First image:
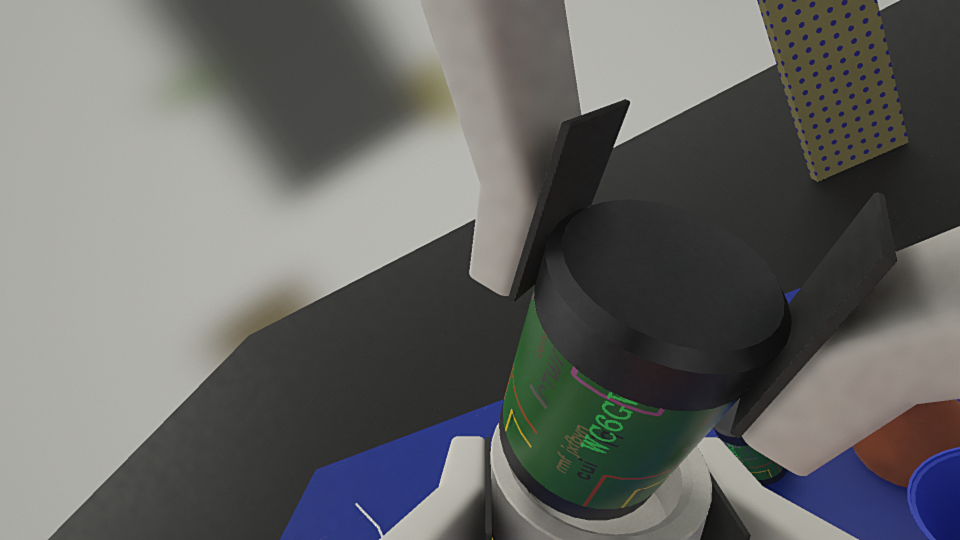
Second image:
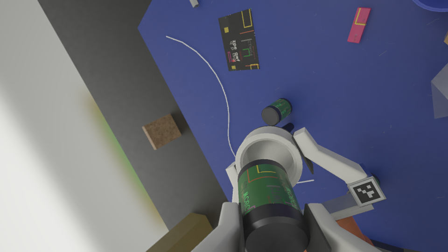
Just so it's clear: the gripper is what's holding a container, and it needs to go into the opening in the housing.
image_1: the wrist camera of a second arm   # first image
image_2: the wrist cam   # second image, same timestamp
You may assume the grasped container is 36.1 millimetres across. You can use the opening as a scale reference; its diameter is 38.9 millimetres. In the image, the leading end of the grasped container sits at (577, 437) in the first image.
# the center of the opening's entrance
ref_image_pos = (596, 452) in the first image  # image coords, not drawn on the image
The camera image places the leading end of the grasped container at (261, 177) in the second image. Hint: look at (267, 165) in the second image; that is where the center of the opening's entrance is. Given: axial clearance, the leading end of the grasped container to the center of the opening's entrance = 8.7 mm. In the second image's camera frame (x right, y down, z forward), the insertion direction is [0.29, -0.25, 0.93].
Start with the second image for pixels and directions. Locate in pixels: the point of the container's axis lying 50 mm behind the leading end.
(275, 239)
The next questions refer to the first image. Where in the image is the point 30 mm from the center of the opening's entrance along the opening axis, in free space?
(610, 347)
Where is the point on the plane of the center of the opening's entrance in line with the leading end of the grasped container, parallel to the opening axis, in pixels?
(574, 465)
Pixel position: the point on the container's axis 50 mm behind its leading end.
(661, 277)
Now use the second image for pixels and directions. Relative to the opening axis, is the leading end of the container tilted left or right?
Left
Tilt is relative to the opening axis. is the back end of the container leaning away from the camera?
yes
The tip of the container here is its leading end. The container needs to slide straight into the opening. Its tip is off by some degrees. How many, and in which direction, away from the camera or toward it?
8 degrees, toward the camera.
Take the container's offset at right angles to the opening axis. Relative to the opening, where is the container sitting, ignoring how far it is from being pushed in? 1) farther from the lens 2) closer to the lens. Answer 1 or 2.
1
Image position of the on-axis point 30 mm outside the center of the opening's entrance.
(262, 184)
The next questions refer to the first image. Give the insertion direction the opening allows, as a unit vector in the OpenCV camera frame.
[0.00, 0.91, 0.42]
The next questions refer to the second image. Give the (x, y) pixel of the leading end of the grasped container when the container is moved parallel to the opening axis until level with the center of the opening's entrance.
(263, 172)
